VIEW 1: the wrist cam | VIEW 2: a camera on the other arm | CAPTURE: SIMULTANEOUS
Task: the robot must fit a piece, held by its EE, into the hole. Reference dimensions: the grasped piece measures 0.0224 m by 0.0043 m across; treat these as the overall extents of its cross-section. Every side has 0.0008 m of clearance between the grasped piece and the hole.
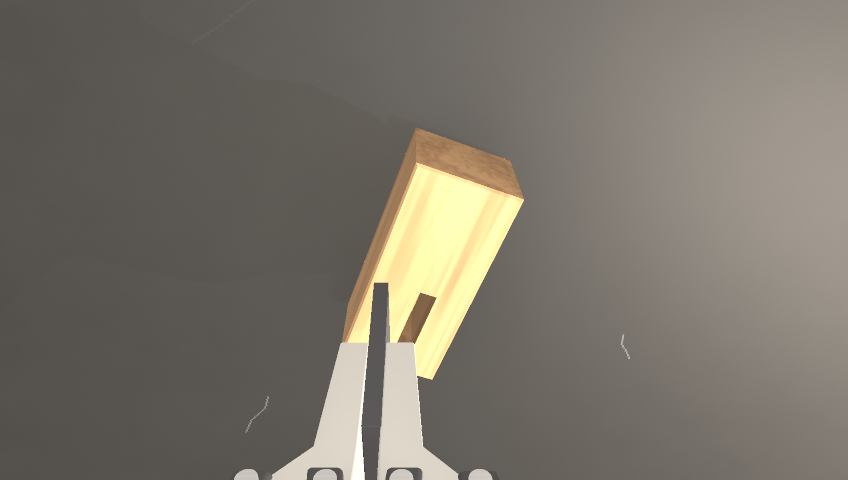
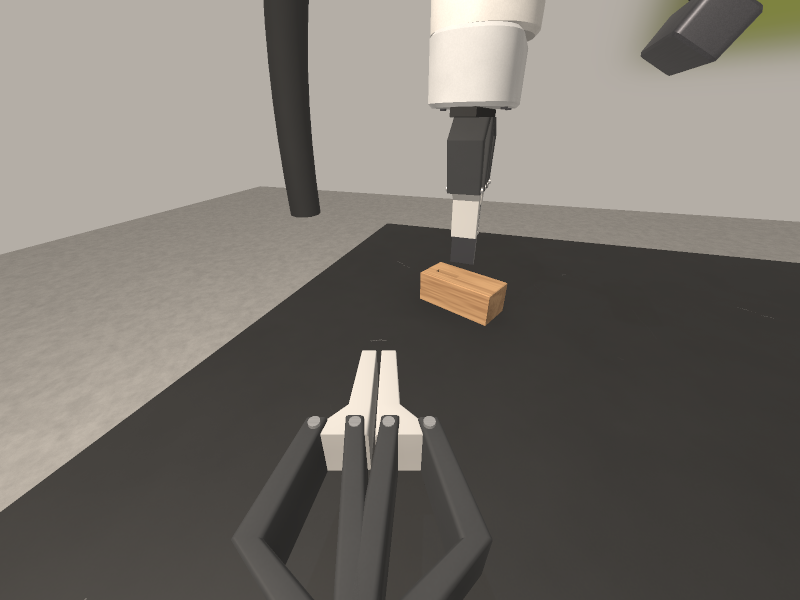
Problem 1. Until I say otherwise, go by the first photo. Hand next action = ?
Turn the piece 20 degrees clockwise, as seen from its tail end. Shift the piece 11 mm right and 11 mm away from the camera. Then guide it straight in.
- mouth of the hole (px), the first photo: (415, 322)
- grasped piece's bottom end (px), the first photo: (382, 312)
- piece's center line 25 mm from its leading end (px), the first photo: (378, 367)
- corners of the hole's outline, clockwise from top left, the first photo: (419, 292), (436, 297), (411, 351), (394, 347)
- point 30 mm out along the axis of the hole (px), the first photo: (415, 387)
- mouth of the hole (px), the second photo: (447, 273)
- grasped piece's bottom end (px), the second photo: (461, 262)
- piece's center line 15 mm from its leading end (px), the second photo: (463, 248)
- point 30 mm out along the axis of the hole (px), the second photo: (449, 244)
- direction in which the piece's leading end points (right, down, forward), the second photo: [0.01, 0.85, 0.52]
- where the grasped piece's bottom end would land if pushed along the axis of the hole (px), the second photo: (461, 270)
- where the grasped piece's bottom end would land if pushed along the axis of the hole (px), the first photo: (383, 295)
